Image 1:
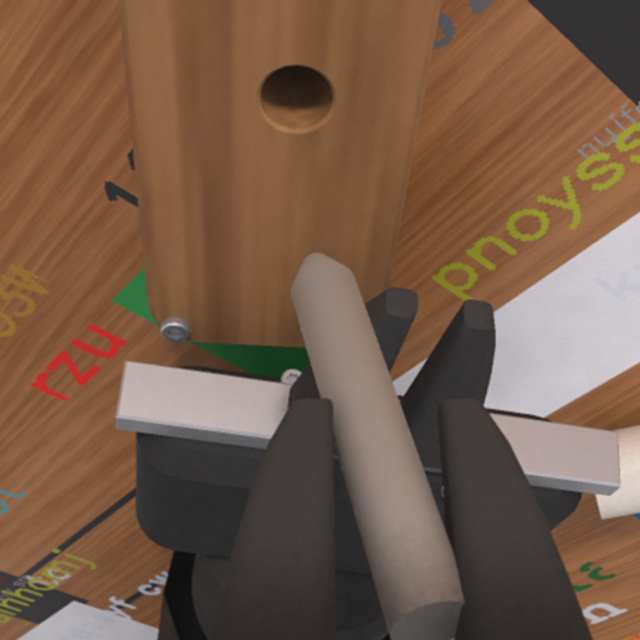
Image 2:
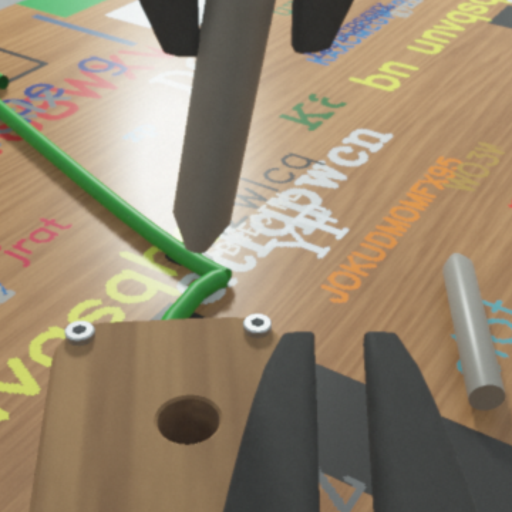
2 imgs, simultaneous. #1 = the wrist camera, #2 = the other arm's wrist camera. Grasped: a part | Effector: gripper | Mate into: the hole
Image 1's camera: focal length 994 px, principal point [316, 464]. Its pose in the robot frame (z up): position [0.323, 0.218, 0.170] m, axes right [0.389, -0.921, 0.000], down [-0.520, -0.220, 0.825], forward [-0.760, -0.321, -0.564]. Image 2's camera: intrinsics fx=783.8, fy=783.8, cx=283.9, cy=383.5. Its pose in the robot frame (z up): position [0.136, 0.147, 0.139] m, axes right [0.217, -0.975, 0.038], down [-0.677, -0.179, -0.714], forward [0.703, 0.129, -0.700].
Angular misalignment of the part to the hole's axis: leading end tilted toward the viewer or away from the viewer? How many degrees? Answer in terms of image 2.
toward, 6 degrees
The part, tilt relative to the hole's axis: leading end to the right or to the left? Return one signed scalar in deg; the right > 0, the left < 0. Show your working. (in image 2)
Leading end at [196, 247]
30 mm back along its center line: [231, 48]
If it were straight, that would be at [186, 52]
The difference has a component of 46.0 px to the right
At about 7.69 px/mm, that's 46.0 / 7.69 = 6.0 mm
Its back end leans asin(6.0 / 30) = 12° that way, so its leading end points to the left
So: -12
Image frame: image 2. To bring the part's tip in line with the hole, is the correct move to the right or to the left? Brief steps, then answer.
Leading end at [196, 247], hole at [188, 419]
Gap along the axis ≈ 37.7 mm
Pushed straight in, it lands at [204, 414]
Its miss has a component of 16.2 px to the right
Scale that way ≈ 5.35 px/mm
Offset = 16.2 / 5.35 = 3.0 mm
So: left
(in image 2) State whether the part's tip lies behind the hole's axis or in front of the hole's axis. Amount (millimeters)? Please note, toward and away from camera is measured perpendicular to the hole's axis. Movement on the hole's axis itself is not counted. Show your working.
Image 2: leading end at [196, 247], hole at [188, 419]
Image 1: leading end at [315, 263], hole at [296, 100]
Let g be the gap along the axis, d the offset away from image 2's camera, and s the offset to the right in image 2
s ≈ 3.0 mm
In image 2 it looks 26.5 mm out along the axis: 0.68 g + 0.73 d - 0.01 s = 26.5
In image 1 it looks 21.2 mm out along the axis: 0.58 g - 0.81 d + 0.02 s = 21.2
Solving: g = 37.9 mm, d = 1.0 mm
So: behind, 1.0 mm
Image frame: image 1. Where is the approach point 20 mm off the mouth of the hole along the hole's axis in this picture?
[294, 183]
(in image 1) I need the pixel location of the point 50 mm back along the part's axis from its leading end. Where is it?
[410, 557]
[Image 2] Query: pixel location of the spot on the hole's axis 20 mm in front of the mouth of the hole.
[182, 338]
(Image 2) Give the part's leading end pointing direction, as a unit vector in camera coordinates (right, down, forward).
[-0.22, 0.78, 0.59]
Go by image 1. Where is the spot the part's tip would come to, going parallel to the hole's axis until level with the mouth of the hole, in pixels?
[315, 96]
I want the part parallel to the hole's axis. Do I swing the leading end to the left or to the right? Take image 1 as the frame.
right
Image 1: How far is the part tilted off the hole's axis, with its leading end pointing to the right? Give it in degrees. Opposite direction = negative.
-12
